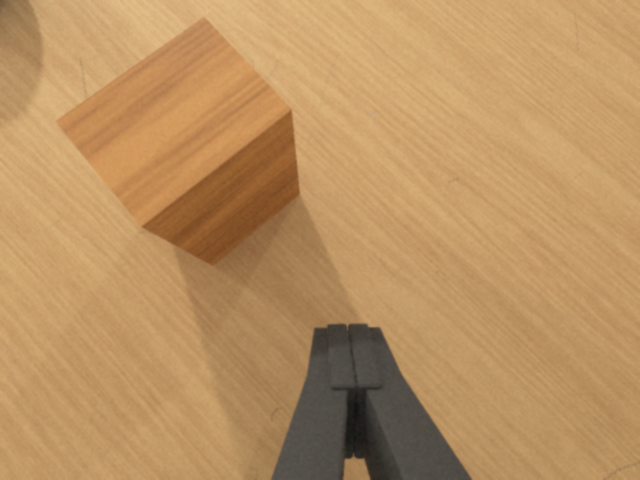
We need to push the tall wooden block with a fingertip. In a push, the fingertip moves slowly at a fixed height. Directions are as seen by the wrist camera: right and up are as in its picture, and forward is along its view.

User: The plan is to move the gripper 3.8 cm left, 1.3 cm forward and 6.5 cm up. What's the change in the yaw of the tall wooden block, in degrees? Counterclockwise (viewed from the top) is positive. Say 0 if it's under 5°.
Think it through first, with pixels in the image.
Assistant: The push goes from (346, 356) to (229, 144).
In the image, it goes mostly up.
The center of mass is at (209, 167). Projected to the push's height, it's at (214, 175).
The push's line passes right of the center of mass.
Pushing up, right of the center of mass, turns it counterclockwise.
Answer: 33
